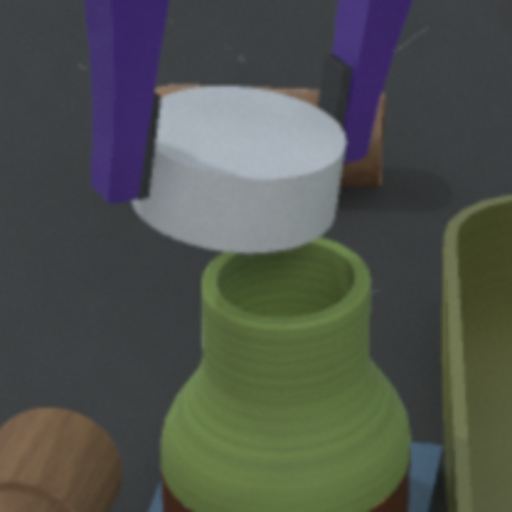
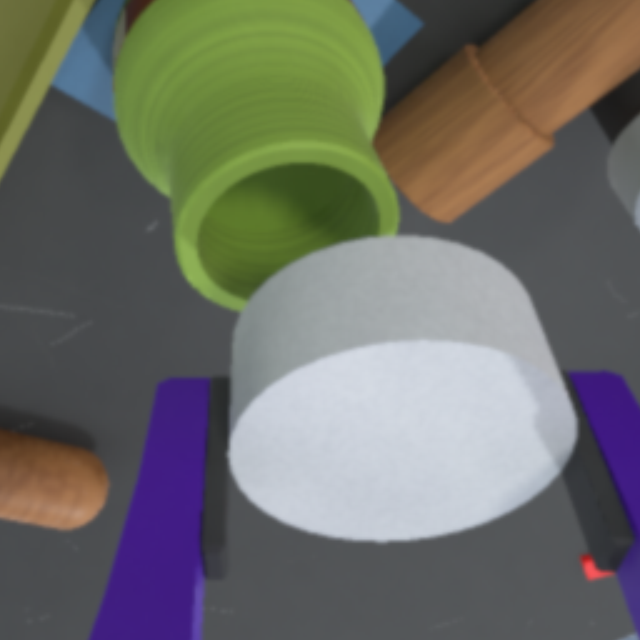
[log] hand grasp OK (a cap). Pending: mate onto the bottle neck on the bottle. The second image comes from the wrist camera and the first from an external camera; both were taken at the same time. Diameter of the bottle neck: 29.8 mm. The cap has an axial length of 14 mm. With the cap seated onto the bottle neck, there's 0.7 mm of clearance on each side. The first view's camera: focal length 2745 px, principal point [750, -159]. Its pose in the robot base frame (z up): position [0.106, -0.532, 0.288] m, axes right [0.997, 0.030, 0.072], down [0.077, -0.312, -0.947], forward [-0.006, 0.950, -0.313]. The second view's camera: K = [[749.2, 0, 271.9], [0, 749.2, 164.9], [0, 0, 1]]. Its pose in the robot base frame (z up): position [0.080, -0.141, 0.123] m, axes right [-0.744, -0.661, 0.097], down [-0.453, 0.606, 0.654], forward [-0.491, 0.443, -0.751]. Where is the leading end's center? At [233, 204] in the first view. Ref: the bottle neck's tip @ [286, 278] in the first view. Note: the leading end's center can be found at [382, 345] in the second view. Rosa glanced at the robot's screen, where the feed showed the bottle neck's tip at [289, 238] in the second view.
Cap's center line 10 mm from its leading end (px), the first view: [240, 152]
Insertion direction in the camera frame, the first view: [-0.07, 0.91, 0.41]
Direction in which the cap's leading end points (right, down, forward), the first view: [-0.18, 0.93, 0.32]
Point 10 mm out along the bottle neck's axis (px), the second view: [305, 293]
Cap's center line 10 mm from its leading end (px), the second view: [394, 419]
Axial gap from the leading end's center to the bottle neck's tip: 16.1 mm
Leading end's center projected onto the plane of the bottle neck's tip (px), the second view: [348, 253]
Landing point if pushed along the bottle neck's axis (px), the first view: [234, 281]
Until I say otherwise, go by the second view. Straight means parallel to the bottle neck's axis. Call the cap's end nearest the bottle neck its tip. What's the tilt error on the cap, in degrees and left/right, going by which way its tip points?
8° right
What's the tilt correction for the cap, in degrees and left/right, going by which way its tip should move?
8° left
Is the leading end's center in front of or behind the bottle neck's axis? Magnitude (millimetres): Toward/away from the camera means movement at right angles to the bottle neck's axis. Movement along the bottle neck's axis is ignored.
Behind, 6.0 mm
